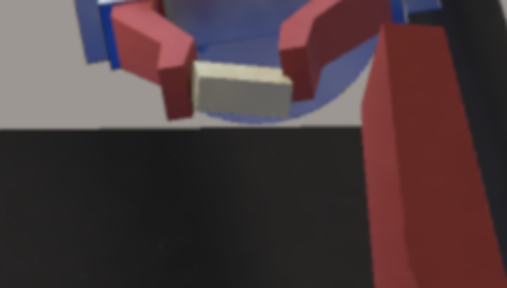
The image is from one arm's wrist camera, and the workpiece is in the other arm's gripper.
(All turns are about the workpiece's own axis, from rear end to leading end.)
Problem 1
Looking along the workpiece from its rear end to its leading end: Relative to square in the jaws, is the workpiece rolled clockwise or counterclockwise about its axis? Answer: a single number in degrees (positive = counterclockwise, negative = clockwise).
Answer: 15

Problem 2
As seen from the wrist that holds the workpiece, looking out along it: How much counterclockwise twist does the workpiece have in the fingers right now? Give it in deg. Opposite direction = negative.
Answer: 15

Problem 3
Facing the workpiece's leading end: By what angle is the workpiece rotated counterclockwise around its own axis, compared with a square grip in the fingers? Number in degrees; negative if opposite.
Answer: -15

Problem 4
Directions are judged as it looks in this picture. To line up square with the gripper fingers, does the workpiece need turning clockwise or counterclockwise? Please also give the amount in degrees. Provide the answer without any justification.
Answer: Counterclockwise, 15 degrees
